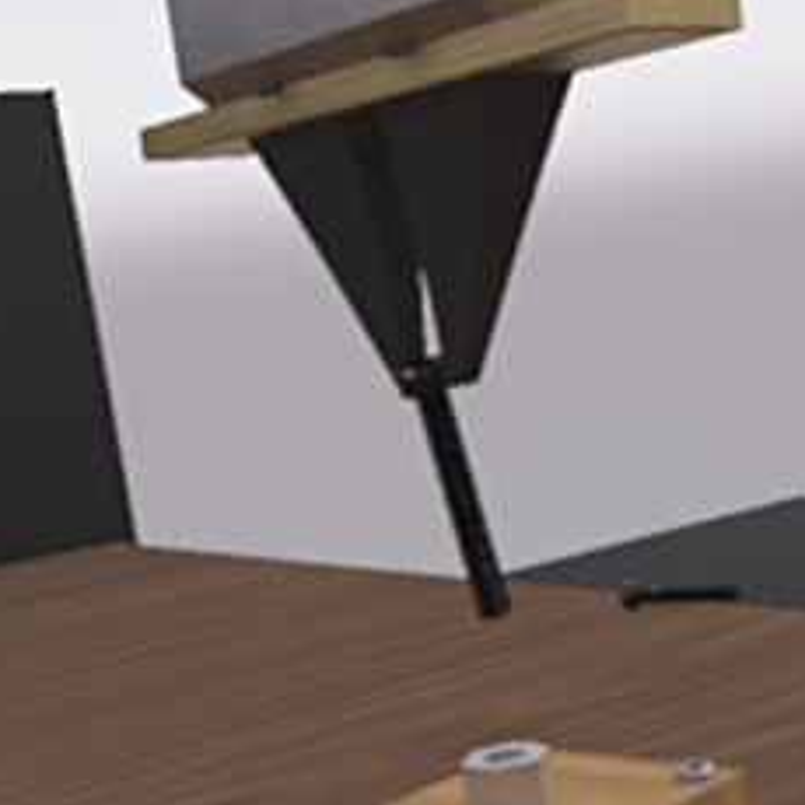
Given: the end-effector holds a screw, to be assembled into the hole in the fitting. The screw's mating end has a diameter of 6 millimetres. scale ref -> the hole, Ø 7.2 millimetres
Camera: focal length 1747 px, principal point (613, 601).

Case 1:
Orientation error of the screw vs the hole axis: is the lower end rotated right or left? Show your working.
Lower end at (495, 614)
30 mm back along its center line: (445, 441)
If it were straight, that would be at (469, 430)
The difference has a component of 25.2 px left
At about 6.4 px/mm, that's 25.2 / 6.4 = 3.9 mm
Its rear end leans asin(3.9 / 30) = 7° that way, so its lower end points right
Answer: right
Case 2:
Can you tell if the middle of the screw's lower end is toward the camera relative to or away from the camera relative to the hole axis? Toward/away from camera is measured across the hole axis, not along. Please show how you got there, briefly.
Lower end at (495, 614), hole at (505, 755)
Gap along the axis ≈ 22.1 mm
Pushed straight in, it lands at (514, 745)
Its miss has a component of 8.2 px away from the camera
Scale that way ≈ 1.63 px/mm
Offset = 8.2 / 1.63 = 5.0 mm
Answer: away
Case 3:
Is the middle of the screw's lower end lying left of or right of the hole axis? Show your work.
Lower end at (495, 614), hole at (505, 755)
Gap along the axis ≈ 22.1 mm
Pushed straight in, it lands at (514, 745)
Its miss has a component of 11.2 px right
Scale that way ≈ 6.17 px/mm
Offset = 11.2 / 6.17 = 1.8 mm
Answer: right
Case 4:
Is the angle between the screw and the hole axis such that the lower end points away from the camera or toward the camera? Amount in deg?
away, 10 deg
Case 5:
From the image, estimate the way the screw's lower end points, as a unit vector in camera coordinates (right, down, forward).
[0.24, 0.90, 0.37]
